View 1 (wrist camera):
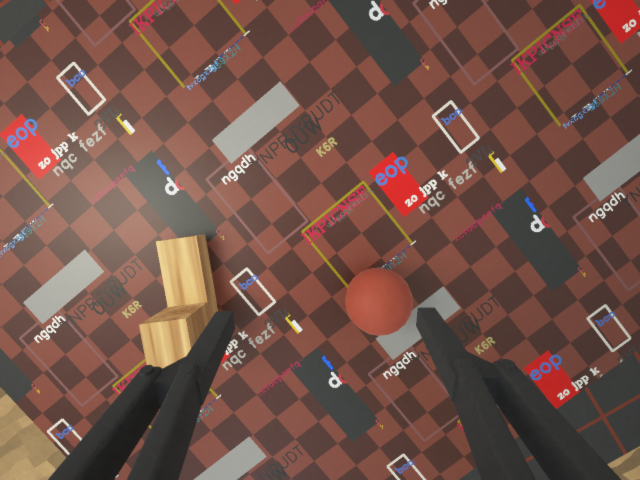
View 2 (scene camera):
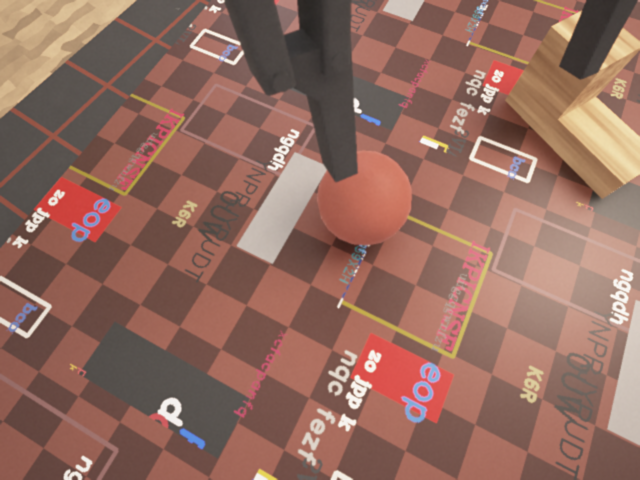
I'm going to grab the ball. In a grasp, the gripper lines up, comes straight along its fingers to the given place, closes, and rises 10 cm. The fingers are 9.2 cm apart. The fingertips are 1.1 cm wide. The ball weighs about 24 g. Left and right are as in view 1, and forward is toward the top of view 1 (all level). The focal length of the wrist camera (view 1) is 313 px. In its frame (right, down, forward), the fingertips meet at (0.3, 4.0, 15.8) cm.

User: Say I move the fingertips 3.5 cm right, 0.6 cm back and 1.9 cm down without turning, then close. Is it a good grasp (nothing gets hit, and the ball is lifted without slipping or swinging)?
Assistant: No

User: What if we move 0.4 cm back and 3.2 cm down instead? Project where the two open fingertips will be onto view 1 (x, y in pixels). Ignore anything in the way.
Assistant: (249, 308) and (400, 305)

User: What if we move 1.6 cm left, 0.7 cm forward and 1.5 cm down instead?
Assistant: (212, 299) and (380, 295)

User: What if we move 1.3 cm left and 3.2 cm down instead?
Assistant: (227, 302) and (378, 299)

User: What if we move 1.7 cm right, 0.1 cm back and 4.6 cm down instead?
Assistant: (280, 297) and (422, 294)
